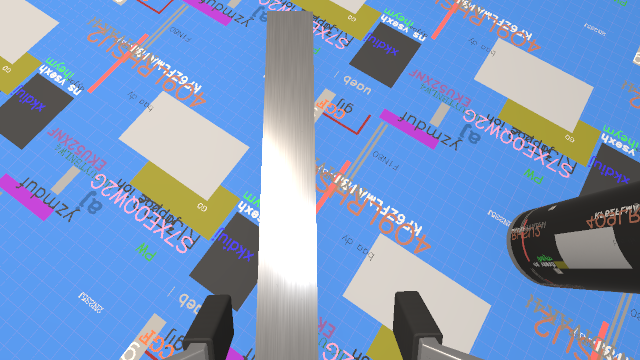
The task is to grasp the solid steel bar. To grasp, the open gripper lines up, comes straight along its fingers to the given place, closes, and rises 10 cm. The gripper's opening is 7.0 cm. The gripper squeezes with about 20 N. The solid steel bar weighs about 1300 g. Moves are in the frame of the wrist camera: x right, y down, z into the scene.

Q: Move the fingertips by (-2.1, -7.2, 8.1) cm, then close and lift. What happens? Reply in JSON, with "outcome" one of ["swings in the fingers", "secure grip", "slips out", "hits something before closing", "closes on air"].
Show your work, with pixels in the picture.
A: Open fingertips: (235, 161) and (335, 160)
Their height above the table: 1.2 cm
Way in: clear.
The fingers overlap it by 1.4 cm from their tips.
Width at the pads: 3.5 cm
Once gripped, the pads press on it head-on.
Weight: about 1300 g
Center of mass: (289, 164)
The pads can hold that.
Answer: {"outcome": "secure grip"}

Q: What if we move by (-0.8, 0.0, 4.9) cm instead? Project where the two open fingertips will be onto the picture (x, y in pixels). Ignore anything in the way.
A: (243, 278) and (360, 276)
